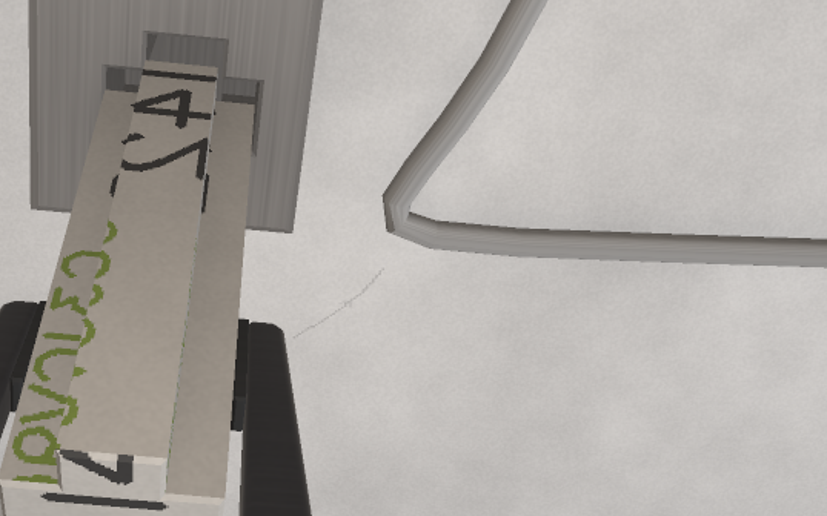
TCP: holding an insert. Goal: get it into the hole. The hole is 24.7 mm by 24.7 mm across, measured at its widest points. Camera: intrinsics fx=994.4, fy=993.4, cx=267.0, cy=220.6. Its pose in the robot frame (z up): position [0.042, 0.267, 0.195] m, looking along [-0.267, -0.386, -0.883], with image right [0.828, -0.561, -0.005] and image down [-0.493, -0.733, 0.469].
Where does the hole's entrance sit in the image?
(180, 111)

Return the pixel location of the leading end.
(179, 123)

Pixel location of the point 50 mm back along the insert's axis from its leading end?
(138, 362)

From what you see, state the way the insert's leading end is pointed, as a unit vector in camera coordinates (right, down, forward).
[0.03, -0.66, 0.75]

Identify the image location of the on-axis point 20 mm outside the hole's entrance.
(169, 162)

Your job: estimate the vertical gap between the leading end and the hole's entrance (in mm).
2.8 mm

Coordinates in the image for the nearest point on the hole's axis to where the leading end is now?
(179, 118)

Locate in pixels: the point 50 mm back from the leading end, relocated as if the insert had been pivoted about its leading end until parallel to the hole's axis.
(143, 287)

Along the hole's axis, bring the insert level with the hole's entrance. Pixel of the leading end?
(180, 117)

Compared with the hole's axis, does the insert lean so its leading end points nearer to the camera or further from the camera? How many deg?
nearer, 14 deg

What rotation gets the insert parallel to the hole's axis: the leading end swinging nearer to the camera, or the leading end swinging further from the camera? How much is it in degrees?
further, 14 deg

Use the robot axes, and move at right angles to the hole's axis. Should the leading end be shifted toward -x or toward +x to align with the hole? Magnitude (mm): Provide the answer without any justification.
+x, 0.6 mm

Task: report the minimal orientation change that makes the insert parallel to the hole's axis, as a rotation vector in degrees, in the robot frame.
[-10, 9, 0]

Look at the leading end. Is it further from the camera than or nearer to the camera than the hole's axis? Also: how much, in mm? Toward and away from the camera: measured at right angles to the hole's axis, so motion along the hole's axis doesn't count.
further, 0.9 mm

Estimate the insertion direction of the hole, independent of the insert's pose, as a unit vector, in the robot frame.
[0.00, 0.00, -1.00]

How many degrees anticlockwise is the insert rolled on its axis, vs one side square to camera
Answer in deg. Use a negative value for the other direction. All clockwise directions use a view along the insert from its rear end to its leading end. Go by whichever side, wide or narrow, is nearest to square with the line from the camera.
6
